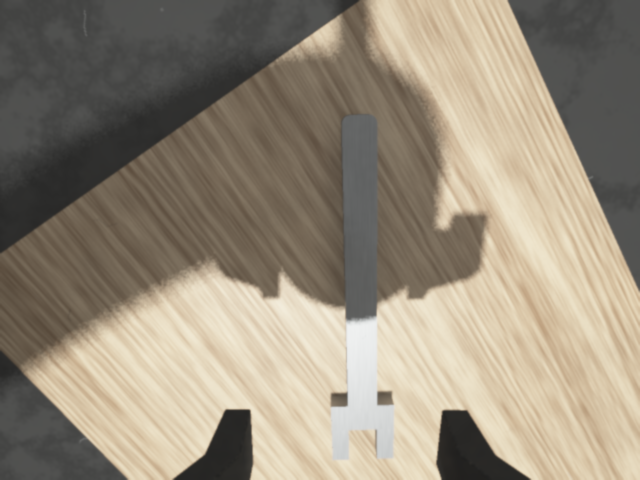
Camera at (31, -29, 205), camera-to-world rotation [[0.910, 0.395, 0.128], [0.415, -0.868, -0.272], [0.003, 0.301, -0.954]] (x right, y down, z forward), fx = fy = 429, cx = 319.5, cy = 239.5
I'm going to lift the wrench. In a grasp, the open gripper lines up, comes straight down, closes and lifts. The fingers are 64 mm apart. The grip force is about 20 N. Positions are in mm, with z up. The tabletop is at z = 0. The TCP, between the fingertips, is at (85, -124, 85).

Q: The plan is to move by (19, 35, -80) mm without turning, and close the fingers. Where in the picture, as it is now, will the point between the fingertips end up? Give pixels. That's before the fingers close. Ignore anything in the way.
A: (399, 282)

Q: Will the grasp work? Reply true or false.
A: true
